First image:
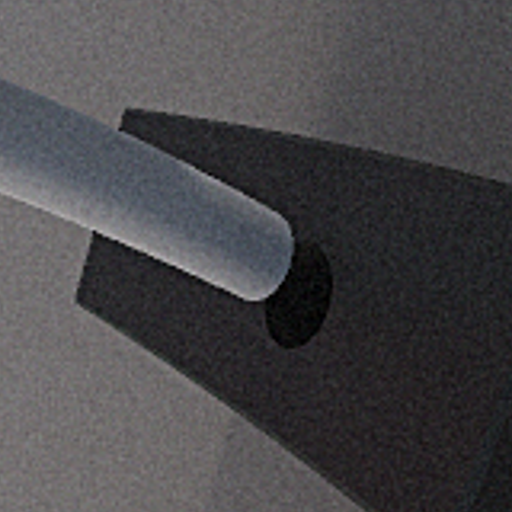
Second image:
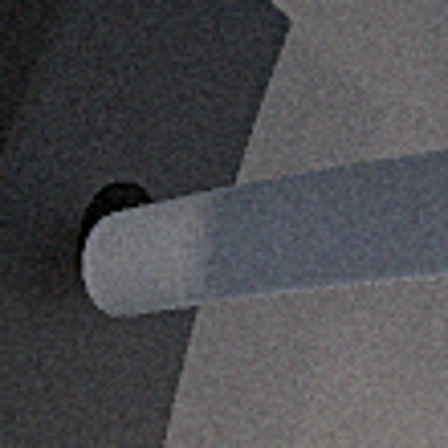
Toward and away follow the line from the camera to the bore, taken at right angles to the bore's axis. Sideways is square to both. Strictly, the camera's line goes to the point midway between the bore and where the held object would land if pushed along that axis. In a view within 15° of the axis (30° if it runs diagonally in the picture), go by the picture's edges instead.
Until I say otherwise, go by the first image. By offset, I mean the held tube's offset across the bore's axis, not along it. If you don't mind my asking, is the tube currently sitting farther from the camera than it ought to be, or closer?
farther

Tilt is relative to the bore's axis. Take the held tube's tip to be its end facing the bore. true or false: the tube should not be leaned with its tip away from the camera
true

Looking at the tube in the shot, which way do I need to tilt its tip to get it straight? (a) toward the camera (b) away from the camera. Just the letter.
a

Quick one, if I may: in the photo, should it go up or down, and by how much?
Down, 2.7 mm

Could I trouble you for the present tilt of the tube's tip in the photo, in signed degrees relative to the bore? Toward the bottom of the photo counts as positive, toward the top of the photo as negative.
+4°
